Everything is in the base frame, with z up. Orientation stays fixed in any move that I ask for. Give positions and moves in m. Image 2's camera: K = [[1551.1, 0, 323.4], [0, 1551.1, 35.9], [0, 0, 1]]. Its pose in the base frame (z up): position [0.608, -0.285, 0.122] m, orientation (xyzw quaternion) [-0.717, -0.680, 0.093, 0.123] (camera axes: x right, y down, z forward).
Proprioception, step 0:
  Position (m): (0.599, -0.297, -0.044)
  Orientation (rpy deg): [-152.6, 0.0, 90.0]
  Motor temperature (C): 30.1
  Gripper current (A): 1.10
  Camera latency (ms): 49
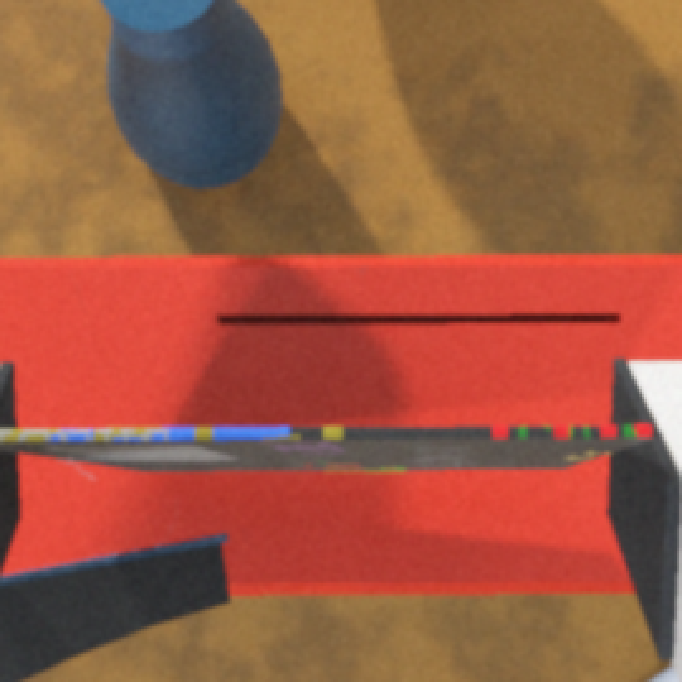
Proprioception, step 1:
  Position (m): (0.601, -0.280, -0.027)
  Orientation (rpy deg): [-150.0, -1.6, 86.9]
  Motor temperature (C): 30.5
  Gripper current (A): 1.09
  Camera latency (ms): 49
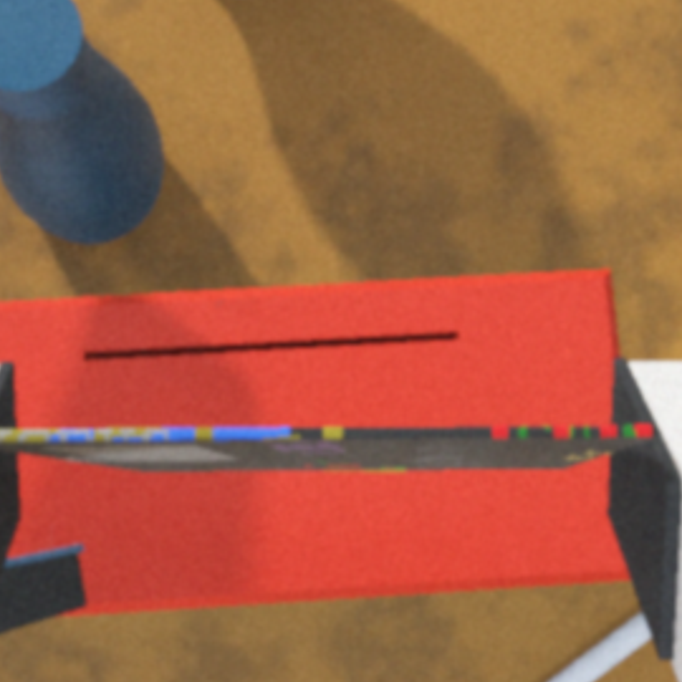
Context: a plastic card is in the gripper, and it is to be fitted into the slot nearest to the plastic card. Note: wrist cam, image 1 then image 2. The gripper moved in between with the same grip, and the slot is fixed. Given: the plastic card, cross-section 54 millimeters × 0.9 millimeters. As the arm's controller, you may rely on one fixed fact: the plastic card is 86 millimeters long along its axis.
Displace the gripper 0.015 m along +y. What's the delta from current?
(0.000, 0.015, 0.000)

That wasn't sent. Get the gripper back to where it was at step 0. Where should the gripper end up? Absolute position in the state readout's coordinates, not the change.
(0.599, -0.297, -0.044)
